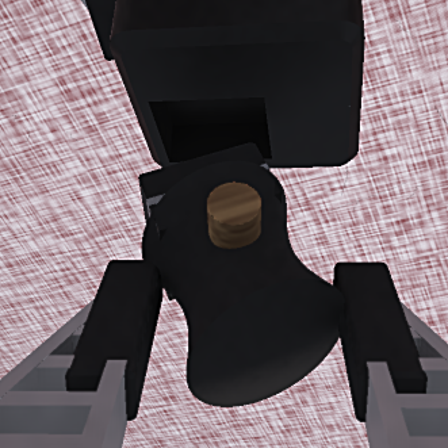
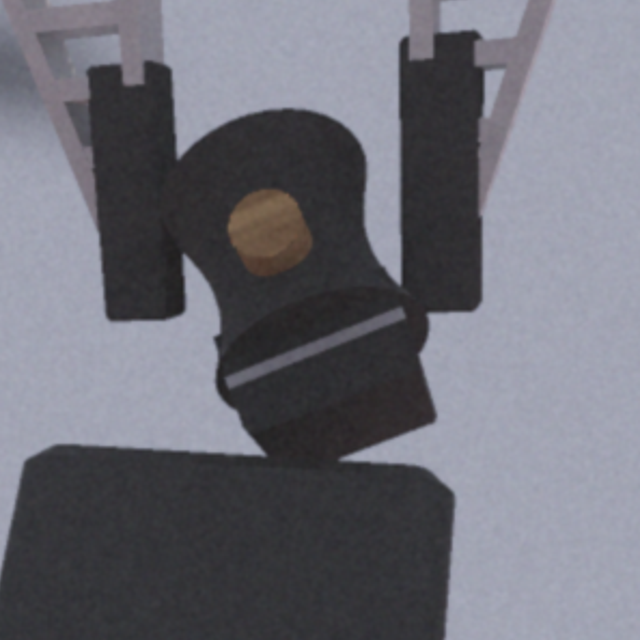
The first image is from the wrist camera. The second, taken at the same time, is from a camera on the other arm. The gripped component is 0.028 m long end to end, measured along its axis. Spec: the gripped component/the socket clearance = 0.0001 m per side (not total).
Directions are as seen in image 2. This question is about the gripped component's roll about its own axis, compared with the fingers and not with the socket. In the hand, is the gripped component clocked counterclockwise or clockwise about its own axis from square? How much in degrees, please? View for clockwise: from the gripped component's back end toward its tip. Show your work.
Across its tip, its midline runs from (270, 458) to (428, 398)
Square in the fingers, that would run from (270, 458) to (428, 397)
So it's rolled about 0°
Answer: 0 deg

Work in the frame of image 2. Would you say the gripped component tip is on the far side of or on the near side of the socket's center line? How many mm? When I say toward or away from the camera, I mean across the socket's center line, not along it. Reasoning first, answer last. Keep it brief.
Image 2: tip at (348, 428), socket at (321, 549)
Image 1: tip at (198, 194), socket at (213, 132)
Let g be the gap along the axis, d the offset away from image 2's camera, and s the offset to the right in image 2
s ≈ 1.3 mm
In image 2 it looks 12.7 mm out along the axis: 0.94 g - 0.34 d = 12.7
In image 1 it looks 9.9 mm out along the axis: 0.83 g + 0.53 d + 0.15 s = 9.9
Solving: g = 12.9 mm, d = -1.8 mm
Answer: Near side, 1.8 mm

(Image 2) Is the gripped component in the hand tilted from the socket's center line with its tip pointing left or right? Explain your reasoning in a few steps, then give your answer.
Tip at (348, 428)
20 mm back along its center line: (288, 262)
If it were straight, that would be at (366, 262)
The difference has a component of 76.6 px left
At about 9.29 px/mm, that's 76.6 / 9.29 = 8.2 mm
Its back end leans asin(8.2 / 20) = 24° that way, so its tip points right
Answer: Right

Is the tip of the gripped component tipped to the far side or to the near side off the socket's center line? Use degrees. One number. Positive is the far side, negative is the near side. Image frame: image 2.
5

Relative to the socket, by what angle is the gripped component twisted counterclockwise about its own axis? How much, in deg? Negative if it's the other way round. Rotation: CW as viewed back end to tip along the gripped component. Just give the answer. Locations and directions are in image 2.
-7

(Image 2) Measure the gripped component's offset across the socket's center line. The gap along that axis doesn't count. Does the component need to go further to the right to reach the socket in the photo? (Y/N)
N

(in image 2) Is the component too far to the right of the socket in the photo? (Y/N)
Y

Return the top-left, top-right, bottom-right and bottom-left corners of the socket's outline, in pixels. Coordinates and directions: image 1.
(148, 101), (264, 97), (272, 159), (169, 162)

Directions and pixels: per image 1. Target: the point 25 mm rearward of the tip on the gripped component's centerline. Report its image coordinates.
(259, 328)

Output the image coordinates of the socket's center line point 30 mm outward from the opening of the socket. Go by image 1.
(204, 302)

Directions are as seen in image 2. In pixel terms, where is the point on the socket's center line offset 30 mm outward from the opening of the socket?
(350, 293)

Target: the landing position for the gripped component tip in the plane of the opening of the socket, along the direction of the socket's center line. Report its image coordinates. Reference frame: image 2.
(335, 545)

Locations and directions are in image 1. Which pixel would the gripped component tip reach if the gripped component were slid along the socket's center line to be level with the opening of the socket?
(203, 126)
